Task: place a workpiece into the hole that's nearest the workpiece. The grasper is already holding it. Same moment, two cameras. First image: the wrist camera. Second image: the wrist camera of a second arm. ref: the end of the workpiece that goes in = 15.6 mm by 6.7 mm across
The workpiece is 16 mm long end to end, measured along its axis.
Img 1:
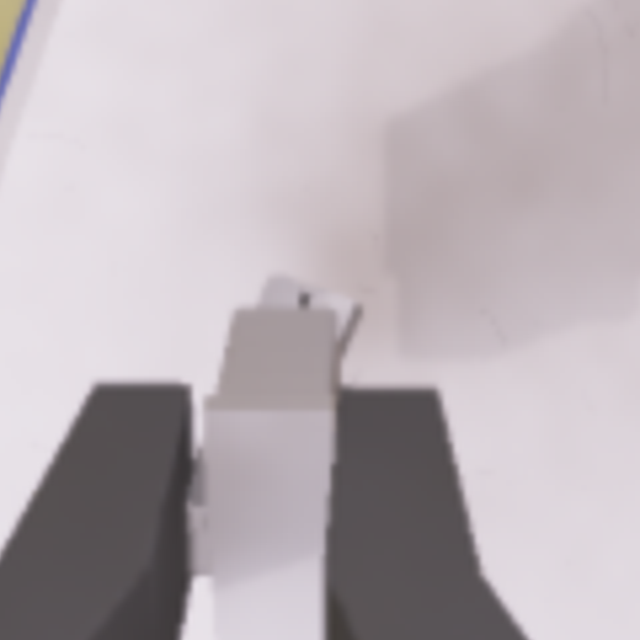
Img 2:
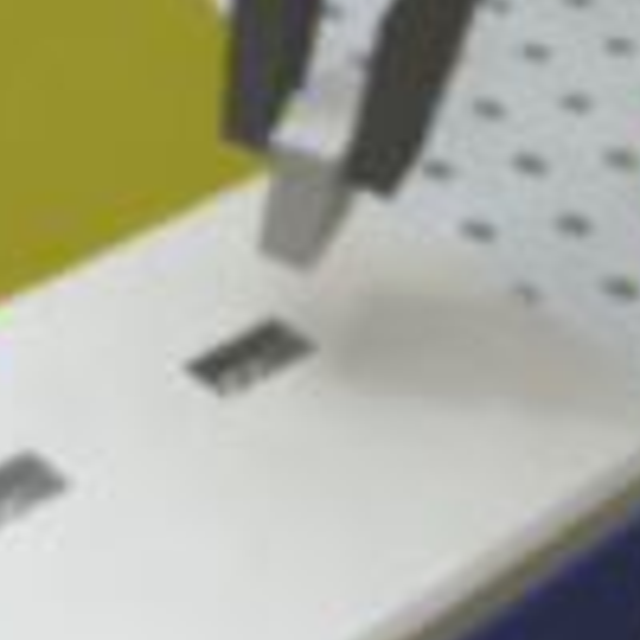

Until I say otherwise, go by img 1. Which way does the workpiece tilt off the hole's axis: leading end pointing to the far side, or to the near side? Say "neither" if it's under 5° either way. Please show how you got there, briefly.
If it were straight, the workpiece would be seen about 27° from end-on
It's seen about 27° from end-on
Its back end leans 27 - 27 = 0°
Answer: neither

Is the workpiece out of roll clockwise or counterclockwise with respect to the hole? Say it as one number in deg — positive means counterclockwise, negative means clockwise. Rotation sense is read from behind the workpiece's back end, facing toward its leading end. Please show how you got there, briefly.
Across its leading end, its midline runs from [236, 416] to [342, 417]
Matched to the hole, that would run from [239, 399] to [338, 434]
So it's rolled about 21° counterclockwise
Answer: 21

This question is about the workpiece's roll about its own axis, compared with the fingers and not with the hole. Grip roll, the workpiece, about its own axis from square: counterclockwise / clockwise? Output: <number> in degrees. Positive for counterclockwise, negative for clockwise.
1

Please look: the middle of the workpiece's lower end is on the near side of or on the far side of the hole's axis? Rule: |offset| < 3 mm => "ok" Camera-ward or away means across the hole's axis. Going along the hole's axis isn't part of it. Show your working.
Img 1: leading end at [289, 417], hole at [279, 382]
Img 2: leading end at [304, 229], hole at [250, 357]
Let g be the gap along the axis, d the offset away from img 1's camera, and s the offset to the right in img 1
s ≈ 1.0 mm
In img 1 it looks 2.1 mm out along the axis: 0.44 g + 0.9 d - 0.01 s = 2.1
In img 2 it looks 15.5 mm out along the axis: 0.78 g - 0.58 d - 0.24 s = 15.5
Solving: g = 16.1 mm, d = -5.5 mm
Answer: Near side

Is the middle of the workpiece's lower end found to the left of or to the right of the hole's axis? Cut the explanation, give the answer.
Right

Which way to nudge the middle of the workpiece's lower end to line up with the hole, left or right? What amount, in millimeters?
Left, 1.0 mm

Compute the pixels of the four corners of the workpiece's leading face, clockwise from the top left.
[231, 305], [339, 305], [344, 523], [242, 522]

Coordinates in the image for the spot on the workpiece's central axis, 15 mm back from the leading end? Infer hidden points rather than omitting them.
[273, 534]

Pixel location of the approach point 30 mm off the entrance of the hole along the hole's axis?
[247, 603]

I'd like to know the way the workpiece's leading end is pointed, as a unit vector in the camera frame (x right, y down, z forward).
[-0.02, -0.24, 0.97]

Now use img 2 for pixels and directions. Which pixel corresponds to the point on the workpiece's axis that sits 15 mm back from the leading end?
[328, 120]

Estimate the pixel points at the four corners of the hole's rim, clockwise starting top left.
[179, 366], [273, 315], [319, 348], [225, 401]

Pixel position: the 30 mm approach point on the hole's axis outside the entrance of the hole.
[294, 146]

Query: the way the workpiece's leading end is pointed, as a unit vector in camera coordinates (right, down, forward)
[-0.05, 0.83, 0.55]

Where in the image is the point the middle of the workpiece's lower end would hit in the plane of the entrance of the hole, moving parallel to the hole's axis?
[281, 338]

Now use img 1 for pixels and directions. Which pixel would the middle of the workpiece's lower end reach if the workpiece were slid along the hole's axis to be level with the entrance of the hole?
[303, 315]
